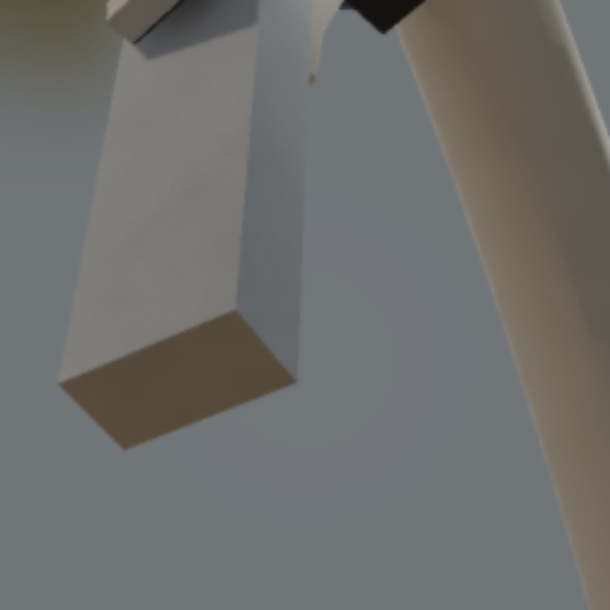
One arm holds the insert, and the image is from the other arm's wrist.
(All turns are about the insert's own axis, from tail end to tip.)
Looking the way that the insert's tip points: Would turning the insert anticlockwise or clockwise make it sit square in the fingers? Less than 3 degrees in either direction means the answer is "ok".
clockwise
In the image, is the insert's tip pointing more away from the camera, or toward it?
toward
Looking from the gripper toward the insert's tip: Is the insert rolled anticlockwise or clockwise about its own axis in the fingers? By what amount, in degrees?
14.4 degrees anticlockwise
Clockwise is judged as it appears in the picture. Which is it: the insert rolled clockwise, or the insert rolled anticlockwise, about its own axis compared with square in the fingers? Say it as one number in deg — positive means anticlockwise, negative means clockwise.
-14.4
